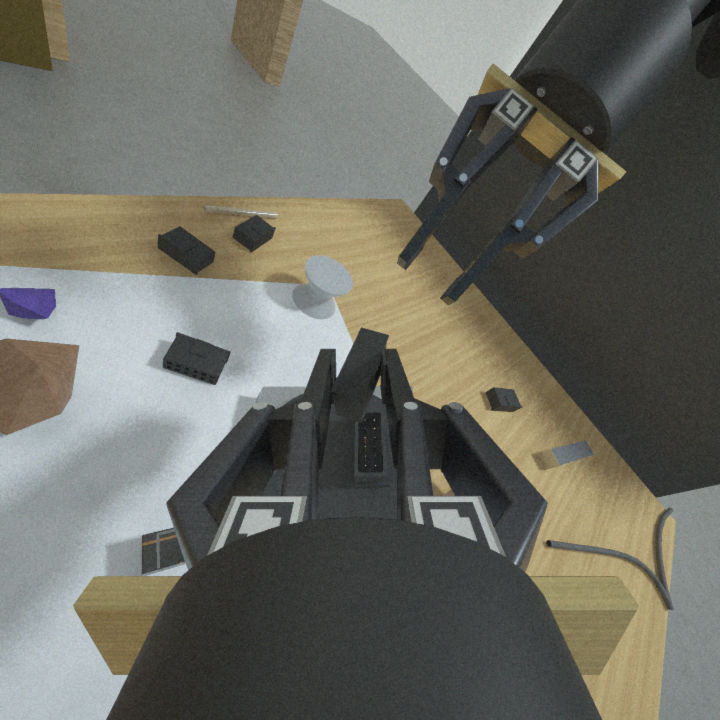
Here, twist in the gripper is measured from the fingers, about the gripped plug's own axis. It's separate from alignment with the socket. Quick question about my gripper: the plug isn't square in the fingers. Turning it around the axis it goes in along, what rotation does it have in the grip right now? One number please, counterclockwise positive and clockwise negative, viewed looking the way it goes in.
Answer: -20°
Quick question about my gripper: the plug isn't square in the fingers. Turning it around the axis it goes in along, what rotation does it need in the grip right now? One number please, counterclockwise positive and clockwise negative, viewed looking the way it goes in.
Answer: 20°
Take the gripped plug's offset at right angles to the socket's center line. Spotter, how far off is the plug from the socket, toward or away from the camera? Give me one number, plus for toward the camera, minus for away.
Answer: -11.2 mm
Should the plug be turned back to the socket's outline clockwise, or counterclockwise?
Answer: counterclockwise
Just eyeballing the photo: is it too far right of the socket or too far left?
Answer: It's too far left.
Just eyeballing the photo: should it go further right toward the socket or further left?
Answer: It should go further right.
